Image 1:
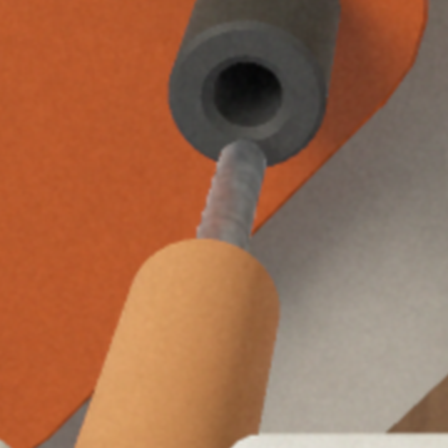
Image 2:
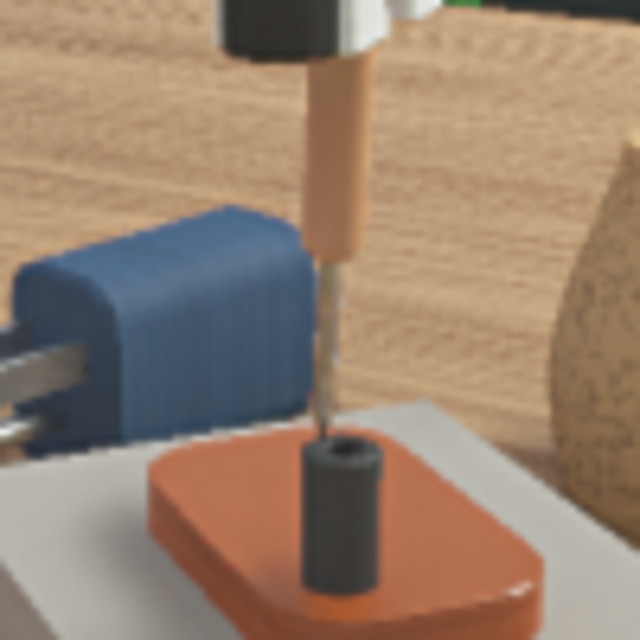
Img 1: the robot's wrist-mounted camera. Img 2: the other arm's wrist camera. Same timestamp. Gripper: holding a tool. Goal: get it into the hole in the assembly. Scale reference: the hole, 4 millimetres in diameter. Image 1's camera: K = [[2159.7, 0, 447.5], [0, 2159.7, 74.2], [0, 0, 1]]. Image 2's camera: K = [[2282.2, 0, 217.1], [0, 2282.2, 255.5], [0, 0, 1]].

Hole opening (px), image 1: [246, 98]
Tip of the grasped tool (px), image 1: [248, 139]
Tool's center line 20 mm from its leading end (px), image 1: [211, 281]
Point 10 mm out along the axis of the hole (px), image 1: [229, 167]
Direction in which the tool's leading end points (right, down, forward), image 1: [0.00, -0.31, 0.95]
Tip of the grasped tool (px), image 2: [321, 442]
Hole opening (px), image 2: [342, 447]
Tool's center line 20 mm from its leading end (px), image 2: [330, 271]
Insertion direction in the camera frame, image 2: [0.00, 0.95, 0.30]
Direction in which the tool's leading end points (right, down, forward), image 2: [-0.04, 0.95, 0.32]
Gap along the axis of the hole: 0.2 mm
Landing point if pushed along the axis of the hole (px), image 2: [321, 444]
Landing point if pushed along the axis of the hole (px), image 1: [249, 138]
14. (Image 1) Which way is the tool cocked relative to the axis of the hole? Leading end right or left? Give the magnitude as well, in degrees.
1° right
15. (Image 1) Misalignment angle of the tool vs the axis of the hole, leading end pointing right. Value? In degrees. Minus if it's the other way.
+1
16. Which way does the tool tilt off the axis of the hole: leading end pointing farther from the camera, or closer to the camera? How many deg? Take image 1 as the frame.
2° farther
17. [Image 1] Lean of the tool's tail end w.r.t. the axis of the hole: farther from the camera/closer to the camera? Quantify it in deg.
2° closer
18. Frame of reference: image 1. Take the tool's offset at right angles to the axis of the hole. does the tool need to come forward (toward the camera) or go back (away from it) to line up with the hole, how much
forward, 2.3 mm
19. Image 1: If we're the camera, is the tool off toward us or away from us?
away from us
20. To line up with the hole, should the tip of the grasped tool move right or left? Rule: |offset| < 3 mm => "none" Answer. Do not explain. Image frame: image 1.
none
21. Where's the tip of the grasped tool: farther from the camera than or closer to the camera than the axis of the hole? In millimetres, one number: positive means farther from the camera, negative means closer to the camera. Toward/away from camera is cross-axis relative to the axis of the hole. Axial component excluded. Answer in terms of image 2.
+0.8
